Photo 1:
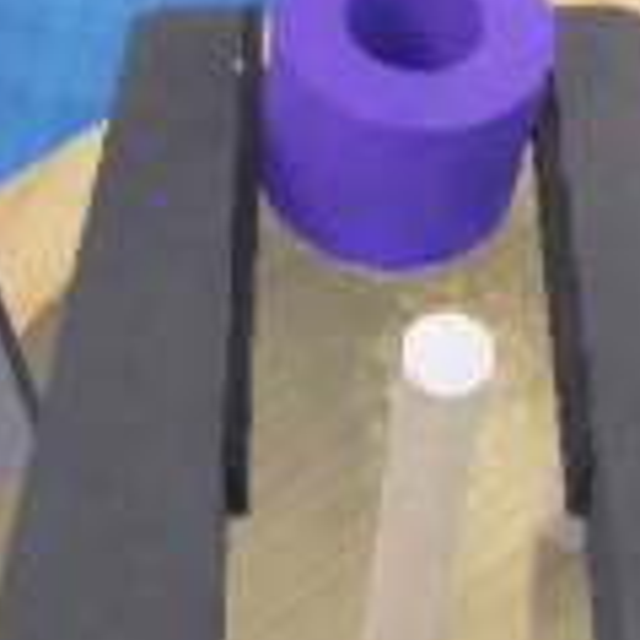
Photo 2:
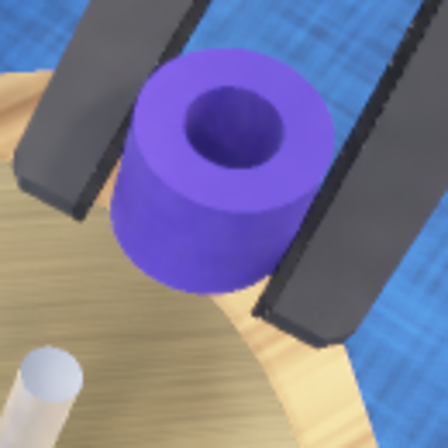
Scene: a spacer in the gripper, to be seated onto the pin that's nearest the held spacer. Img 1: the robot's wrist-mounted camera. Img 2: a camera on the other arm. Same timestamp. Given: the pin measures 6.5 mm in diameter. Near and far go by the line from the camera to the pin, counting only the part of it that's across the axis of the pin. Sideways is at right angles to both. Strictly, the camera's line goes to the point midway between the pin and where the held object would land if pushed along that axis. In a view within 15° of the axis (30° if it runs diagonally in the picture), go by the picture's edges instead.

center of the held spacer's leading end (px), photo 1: [385, 163]
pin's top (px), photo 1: [448, 353]
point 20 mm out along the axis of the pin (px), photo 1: [473, 204]
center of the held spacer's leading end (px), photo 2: [200, 217]
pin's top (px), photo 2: [51, 374]
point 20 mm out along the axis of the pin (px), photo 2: [95, 271]
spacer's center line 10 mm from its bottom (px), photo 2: [224, 151]
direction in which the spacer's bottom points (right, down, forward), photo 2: [0.01, 0.46, 0.89]
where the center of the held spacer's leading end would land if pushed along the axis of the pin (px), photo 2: [118, 379]
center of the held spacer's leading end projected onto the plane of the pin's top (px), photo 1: [360, 394]
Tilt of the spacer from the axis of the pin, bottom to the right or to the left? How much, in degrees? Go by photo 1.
left, 3°
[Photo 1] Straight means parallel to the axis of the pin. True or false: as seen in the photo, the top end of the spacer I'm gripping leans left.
False
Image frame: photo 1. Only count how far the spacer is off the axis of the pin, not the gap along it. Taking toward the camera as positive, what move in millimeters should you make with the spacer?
-4.1 mm
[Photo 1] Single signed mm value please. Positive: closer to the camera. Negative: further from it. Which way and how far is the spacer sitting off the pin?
4.1
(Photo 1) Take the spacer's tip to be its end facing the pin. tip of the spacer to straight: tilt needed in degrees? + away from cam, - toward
+5°
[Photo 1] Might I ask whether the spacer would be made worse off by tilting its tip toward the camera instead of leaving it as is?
Yes
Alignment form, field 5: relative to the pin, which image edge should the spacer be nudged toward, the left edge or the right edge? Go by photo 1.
Right edge
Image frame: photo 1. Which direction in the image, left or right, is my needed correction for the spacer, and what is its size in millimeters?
Right, 5.7 mm
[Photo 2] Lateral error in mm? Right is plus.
6.4 mm
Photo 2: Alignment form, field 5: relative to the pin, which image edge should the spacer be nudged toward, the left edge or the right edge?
Left edge
